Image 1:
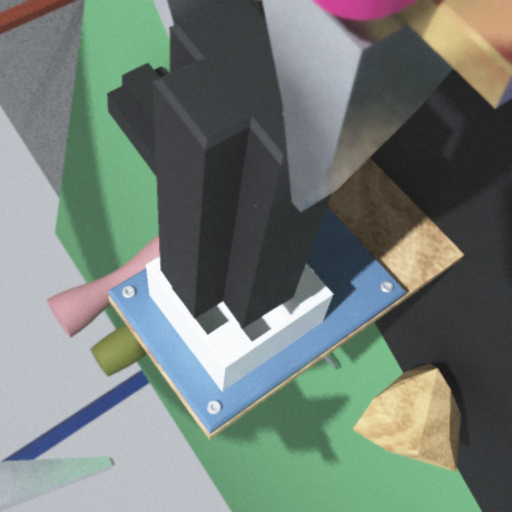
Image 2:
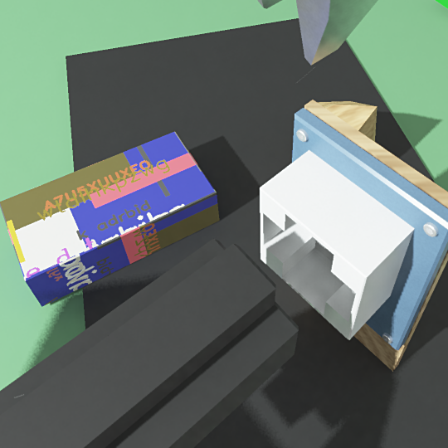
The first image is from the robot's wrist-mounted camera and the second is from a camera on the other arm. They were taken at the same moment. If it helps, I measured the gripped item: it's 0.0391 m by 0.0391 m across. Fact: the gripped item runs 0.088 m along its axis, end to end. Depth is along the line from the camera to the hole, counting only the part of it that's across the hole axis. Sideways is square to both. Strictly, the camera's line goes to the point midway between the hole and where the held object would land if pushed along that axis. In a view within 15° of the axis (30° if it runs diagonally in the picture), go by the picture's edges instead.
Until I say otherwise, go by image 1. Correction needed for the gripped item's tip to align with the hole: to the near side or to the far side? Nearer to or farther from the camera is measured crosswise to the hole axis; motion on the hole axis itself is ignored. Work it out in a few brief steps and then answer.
Image 1: tip at [231, 264], hole at [239, 278]
Image 2: tip at [256, 293], hole at [305, 267]
Let g be the gap along the axis, d the offset away from image 1's camera, and s the offset to the right in image 1
s ≈ -3.2 mm
In image 1 it looks 4.0 mm out along the axis: 0.46 g + 0.89 d + 0.01 s = 4.0
In image 2 it looks 16.8 mm out along the axis: 0.92 g + 0.15 d + 0.36 s = 16.8
Solving: g = 20.5 mm, d = -6.1 mm
=> Far side
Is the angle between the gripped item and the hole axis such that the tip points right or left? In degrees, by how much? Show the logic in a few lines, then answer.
Tip at [231, 264]
50 mm back along its center line: [245, 175]
If it were straight, that would be at [240, 168]
The difference has a component of 5.9 px right
At about 4.07 px/mm, that's 5.9 / 4.07 = 1.4 mm
Its rear end leans asin(1.4 / 50) = 2° that way, so its tip points left
=> 2 degrees left
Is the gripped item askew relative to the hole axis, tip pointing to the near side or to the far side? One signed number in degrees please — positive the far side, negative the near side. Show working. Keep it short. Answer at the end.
If it were straight, the gripped item would be seen about 28° from end-on
It's seen about 26° from end-on
Its rear end leans 28 - 26 = 2° to the near side, so its tip points to the far side
=> 2
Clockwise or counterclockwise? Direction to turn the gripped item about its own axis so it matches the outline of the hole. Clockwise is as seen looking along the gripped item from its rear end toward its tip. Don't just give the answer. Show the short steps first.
Across its tip, its midline runs from [180, 293] to [279, 236]
Matched to the hole, that would run from [181, 295] to [278, 234]
So it's rolled about 2° clockwise
=> Counterclockwise
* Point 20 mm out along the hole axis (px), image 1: [243, 249]
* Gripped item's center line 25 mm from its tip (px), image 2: [190, 346]
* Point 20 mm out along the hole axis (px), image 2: [262, 306]
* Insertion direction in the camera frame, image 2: [0.70, -0.50, 0.51]
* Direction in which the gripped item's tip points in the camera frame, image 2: [0.73, -0.47, 0.49]
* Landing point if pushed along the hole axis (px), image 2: [301, 252]
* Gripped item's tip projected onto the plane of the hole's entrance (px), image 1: [228, 293]
